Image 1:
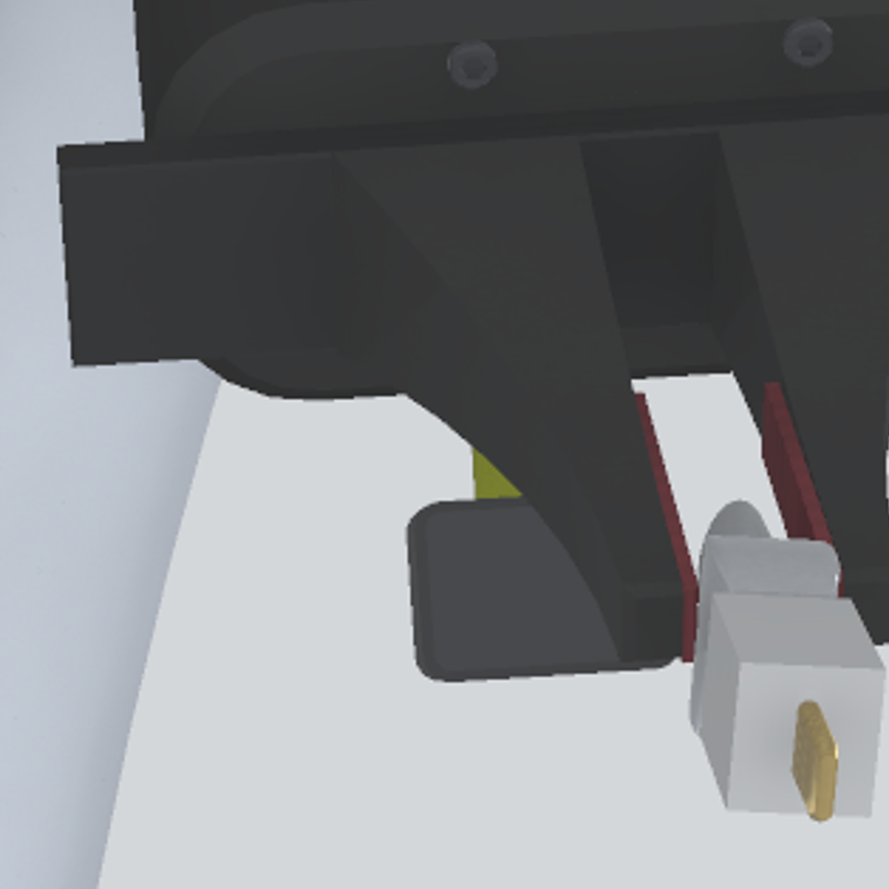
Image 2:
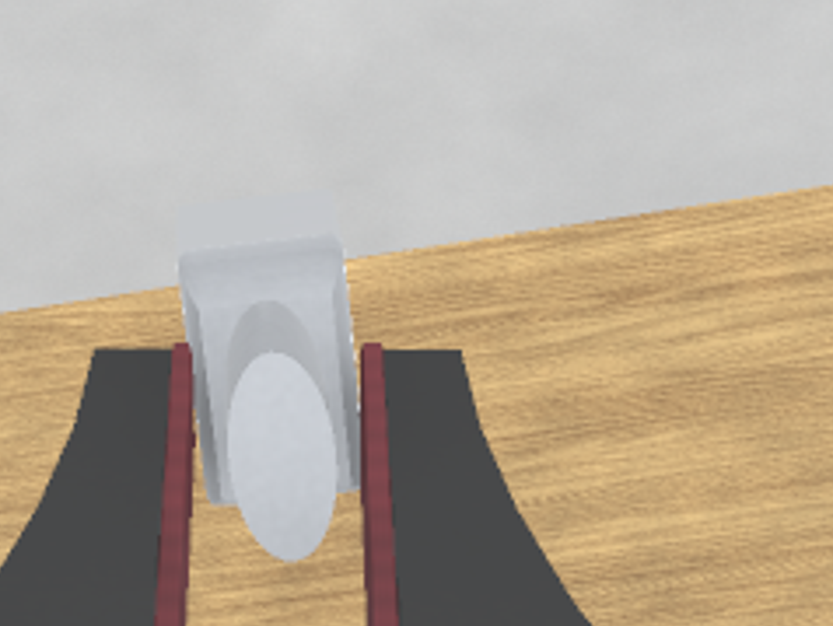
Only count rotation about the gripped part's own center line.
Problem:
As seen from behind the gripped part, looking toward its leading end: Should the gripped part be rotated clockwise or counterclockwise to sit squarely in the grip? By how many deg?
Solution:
Clockwise, 6.4°

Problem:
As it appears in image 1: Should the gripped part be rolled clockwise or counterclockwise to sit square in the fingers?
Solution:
Counterclockwise
